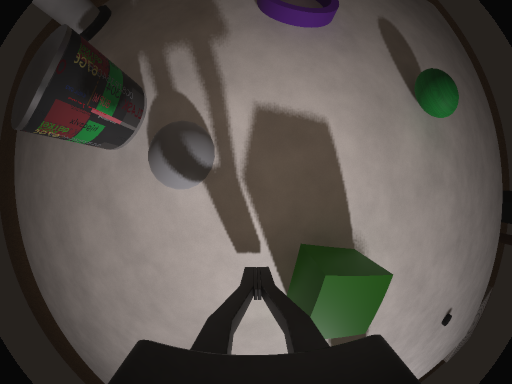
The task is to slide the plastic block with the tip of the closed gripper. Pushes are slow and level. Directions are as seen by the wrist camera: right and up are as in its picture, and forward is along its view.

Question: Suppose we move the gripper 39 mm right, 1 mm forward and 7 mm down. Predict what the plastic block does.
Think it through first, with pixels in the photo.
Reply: The push goes from (256, 272) to (303, 276).
In the photo, it goes mostly right.
The center of mass is at (333, 289). Projected to the push's height, it's at (325, 278).
The push's line passes through the center of mass.
Pushing right, through the center of mass, slides it with almost no turn.
Answer: It slides along with almost no turn.
